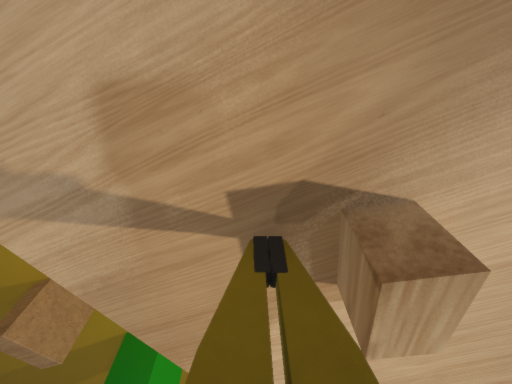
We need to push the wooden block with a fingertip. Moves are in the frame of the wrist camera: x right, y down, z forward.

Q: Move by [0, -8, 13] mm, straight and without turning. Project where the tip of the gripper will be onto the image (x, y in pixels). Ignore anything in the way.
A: [265, 222]

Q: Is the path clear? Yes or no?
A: No
